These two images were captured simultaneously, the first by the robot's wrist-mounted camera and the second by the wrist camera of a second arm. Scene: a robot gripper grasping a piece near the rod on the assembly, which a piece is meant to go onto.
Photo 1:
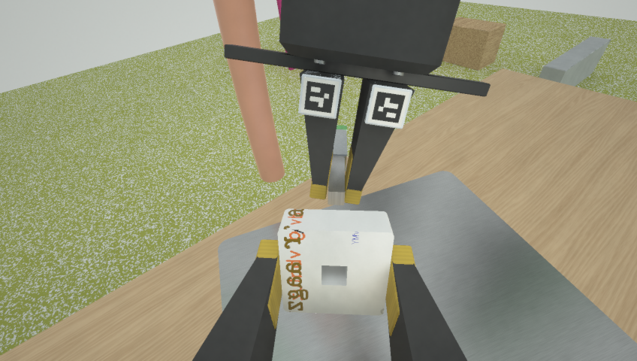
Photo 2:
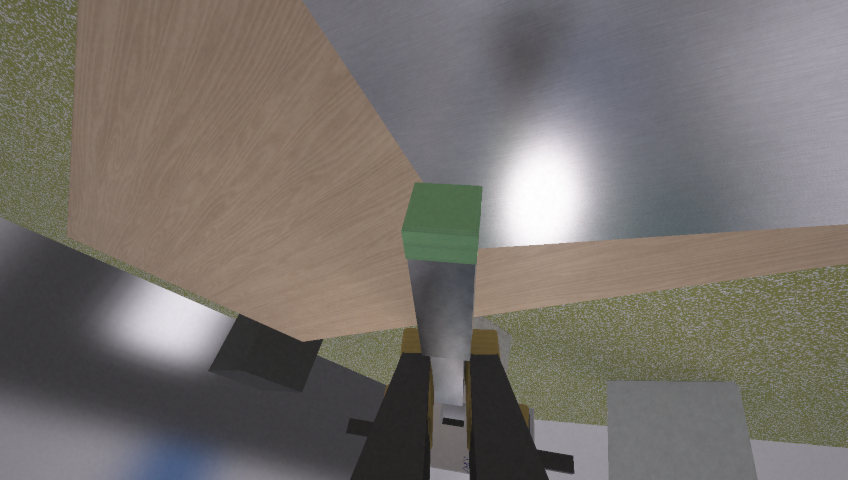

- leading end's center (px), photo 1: (334, 251)
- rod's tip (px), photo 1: (336, 198)
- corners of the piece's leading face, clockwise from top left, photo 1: (284, 208), (387, 211), (378, 288), (288, 285)
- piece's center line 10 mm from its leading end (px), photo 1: (334, 266)
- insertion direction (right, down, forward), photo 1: [0.06, -0.56, 0.82]
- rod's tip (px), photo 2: (450, 390)
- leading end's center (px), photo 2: (452, 413)
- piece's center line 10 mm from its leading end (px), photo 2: (452, 424)
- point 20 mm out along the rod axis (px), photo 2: (451, 411)
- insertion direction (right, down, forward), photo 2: [-0.06, -0.67, -0.74]
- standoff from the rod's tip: 33 mm
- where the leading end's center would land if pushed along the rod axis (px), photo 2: (451, 380)
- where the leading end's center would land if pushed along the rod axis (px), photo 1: (335, 203)
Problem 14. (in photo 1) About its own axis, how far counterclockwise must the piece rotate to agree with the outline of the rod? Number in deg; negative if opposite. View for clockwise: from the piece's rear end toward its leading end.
-1
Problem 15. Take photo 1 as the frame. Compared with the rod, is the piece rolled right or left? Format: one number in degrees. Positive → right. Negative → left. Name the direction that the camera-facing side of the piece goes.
-1
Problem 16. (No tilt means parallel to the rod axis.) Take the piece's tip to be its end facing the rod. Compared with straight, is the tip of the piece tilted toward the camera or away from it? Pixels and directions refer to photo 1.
The tip is tilted 9° away from the camera.
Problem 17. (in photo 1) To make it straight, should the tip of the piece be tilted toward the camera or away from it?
The tip should be tilted 9° toward the camera.
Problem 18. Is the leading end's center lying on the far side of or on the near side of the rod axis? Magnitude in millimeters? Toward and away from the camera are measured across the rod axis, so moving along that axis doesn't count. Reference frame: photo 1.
4 mm to the far side
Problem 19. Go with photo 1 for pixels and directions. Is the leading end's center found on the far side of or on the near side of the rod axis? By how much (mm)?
4 mm to the far side
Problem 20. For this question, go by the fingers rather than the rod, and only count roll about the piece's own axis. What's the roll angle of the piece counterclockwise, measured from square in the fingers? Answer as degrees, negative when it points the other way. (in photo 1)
0
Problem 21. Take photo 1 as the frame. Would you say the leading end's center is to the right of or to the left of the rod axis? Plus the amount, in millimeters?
0 mm
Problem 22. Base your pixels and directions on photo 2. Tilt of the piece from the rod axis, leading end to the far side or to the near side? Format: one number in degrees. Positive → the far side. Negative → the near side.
9
